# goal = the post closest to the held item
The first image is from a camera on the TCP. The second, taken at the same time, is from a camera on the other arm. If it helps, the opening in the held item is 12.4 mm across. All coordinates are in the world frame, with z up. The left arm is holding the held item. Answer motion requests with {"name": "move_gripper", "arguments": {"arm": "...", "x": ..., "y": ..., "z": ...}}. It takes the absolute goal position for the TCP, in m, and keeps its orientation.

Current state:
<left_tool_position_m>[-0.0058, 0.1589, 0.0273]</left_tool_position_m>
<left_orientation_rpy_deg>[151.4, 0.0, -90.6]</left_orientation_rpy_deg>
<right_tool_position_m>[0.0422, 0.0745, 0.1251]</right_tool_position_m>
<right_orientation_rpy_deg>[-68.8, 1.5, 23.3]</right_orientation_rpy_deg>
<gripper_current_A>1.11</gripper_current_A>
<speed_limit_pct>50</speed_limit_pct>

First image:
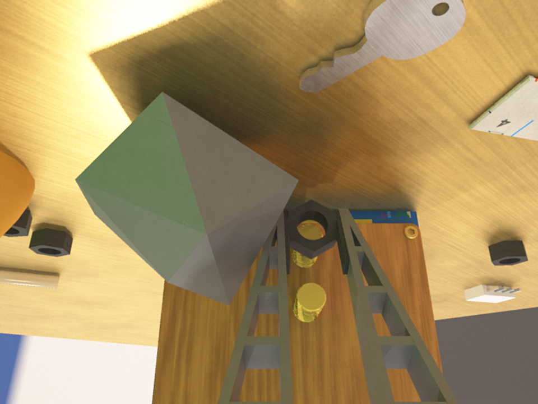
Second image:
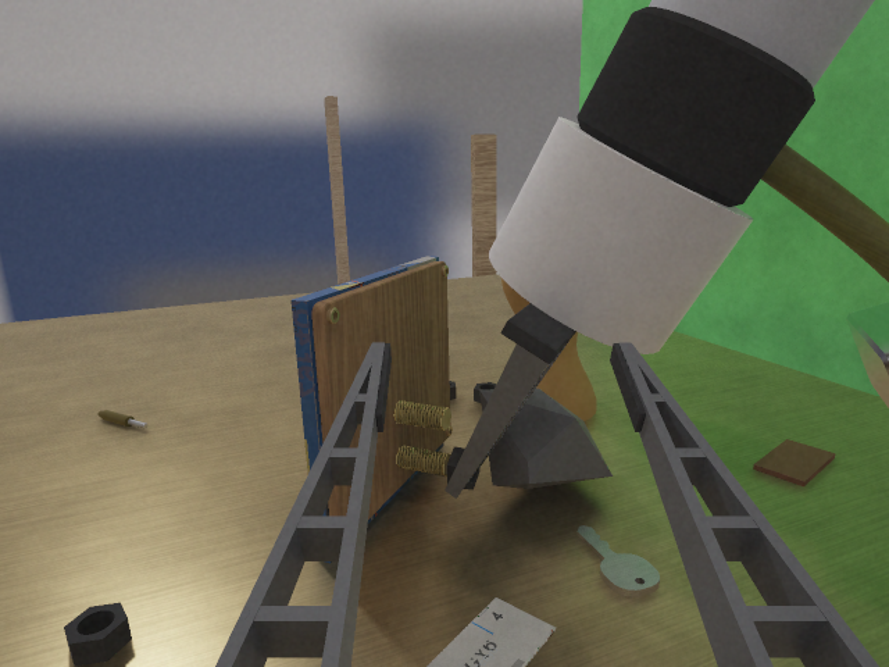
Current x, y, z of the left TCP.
[-0.0058, 0.1589, 0.0273]
